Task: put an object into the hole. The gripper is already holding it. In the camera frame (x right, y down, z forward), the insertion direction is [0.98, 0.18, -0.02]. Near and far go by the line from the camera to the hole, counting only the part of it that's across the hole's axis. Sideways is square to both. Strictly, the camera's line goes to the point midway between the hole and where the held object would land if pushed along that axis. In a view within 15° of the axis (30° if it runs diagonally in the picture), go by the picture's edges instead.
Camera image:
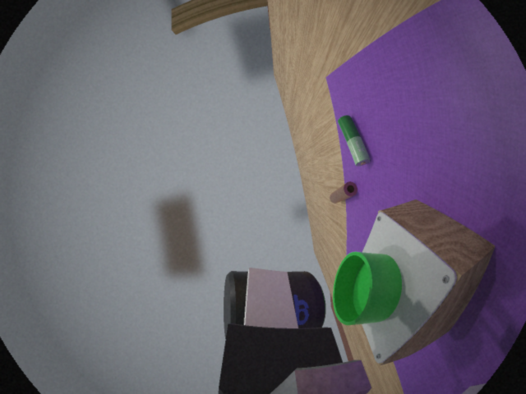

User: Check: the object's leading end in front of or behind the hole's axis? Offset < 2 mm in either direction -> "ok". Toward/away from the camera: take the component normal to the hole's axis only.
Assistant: in front

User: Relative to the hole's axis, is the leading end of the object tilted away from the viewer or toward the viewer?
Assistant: away

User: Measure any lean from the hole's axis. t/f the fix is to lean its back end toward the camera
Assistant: false

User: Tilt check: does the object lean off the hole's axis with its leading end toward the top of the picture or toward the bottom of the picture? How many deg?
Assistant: up, 10°

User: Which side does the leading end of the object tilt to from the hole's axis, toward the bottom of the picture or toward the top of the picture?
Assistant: up
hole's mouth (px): [349, 288]
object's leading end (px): [307, 305]
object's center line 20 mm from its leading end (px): [274, 308]
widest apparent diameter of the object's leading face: 61 px
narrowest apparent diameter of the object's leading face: 32 px
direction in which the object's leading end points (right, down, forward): [0.97, 0.12, 0.23]
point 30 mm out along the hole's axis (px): [309, 286]

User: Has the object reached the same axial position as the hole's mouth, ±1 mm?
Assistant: no
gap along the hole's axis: 34 mm
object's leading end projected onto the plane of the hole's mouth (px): [355, 305]
